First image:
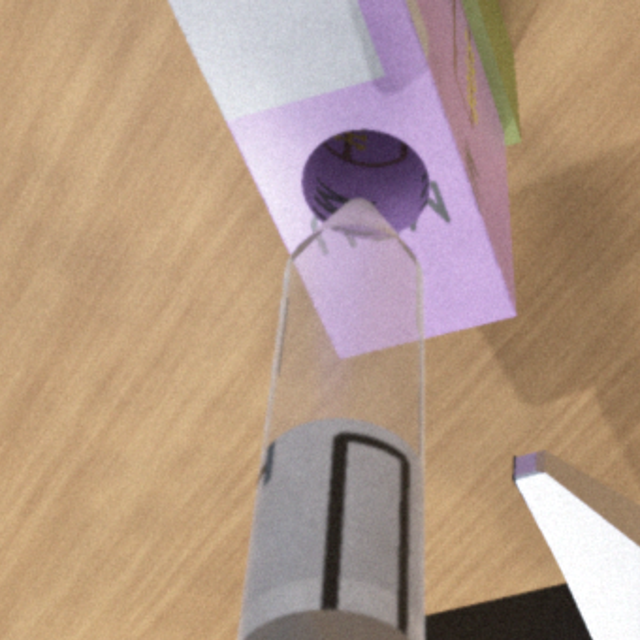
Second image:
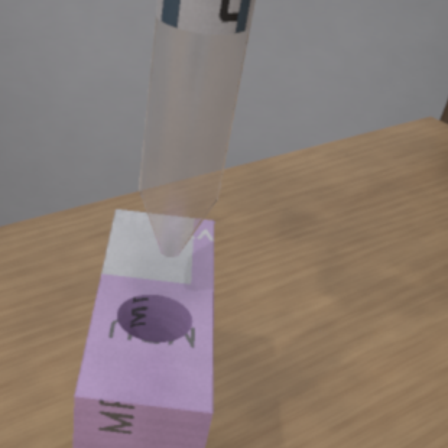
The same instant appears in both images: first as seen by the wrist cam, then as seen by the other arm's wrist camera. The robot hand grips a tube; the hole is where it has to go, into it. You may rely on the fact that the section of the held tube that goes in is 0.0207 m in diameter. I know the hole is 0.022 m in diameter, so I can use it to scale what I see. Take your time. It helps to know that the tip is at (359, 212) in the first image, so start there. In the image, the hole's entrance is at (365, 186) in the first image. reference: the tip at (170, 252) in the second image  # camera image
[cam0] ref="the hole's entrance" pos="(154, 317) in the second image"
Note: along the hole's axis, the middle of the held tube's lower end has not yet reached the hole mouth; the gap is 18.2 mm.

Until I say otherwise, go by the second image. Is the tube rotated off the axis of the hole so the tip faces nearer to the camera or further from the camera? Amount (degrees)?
0°
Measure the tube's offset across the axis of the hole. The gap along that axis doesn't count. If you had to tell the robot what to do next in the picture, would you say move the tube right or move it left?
I'd say move it left.
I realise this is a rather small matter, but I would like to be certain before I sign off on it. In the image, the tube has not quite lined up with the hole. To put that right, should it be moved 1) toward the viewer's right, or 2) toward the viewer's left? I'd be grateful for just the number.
2
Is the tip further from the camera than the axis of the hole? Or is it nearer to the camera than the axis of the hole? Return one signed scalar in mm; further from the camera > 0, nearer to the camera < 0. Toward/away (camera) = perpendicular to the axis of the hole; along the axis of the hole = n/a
6.6
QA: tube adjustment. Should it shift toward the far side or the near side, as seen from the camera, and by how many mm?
Near side, 6.6 mm
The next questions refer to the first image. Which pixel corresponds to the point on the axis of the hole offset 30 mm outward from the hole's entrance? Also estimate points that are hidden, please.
(358, 292)
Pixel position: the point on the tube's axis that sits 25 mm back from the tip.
(352, 309)
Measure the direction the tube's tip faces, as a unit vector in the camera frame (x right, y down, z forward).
[-0.04, -0.69, 0.72]
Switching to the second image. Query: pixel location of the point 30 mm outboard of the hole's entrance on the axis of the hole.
(166, 226)
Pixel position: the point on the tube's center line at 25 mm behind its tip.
(182, 168)
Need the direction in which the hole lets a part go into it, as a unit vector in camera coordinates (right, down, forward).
[-0.08, 0.73, 0.68]
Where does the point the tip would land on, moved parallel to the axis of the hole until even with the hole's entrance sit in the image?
(162, 304)
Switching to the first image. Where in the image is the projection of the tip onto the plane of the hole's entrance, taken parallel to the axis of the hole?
(363, 150)
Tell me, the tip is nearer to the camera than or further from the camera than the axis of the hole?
Nearer
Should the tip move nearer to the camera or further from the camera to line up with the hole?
Further
